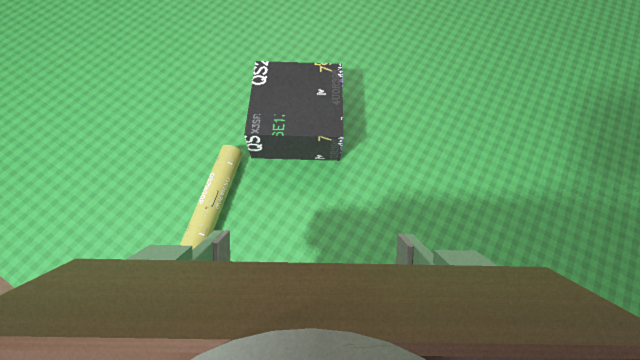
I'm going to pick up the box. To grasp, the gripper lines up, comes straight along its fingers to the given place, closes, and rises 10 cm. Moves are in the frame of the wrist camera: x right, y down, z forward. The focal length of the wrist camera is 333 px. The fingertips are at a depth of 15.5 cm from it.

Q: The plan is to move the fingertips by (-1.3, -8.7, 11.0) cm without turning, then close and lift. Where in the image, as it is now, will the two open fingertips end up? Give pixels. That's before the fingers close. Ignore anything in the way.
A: (251, 112) and (347, 114)

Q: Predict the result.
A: It's held firmly, and lifts cleanly.
